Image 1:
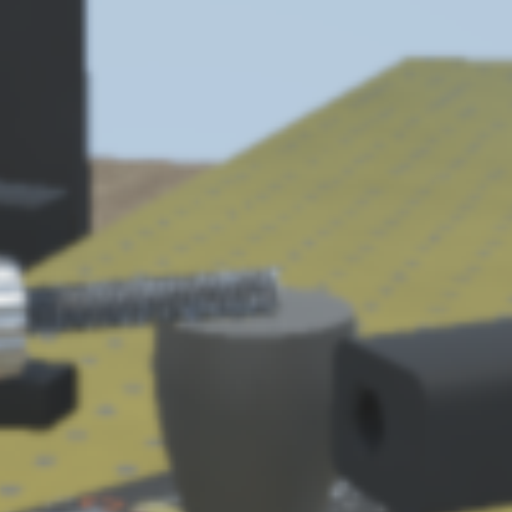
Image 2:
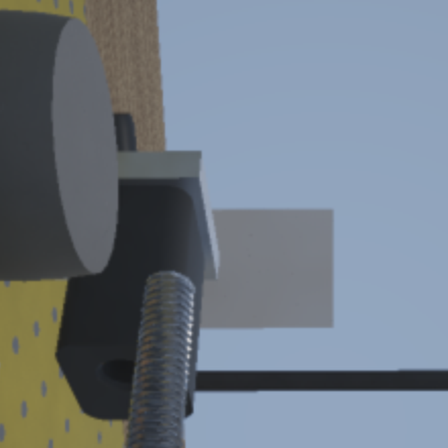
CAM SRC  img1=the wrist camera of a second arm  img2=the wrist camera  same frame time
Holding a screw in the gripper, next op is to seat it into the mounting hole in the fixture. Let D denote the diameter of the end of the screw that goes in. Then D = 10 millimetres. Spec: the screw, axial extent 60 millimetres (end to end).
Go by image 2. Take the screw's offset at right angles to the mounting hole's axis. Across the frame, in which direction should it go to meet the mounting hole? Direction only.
left
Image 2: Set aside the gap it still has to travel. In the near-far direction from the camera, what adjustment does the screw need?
Move it farther from the camera.
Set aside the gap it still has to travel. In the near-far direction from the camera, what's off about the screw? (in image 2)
It's too near the camera.
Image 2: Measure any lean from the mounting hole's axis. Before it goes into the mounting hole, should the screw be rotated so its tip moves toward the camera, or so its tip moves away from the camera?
It should be rotated so its tip moves toward the camera.
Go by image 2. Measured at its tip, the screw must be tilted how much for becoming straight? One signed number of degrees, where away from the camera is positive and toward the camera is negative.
-4°
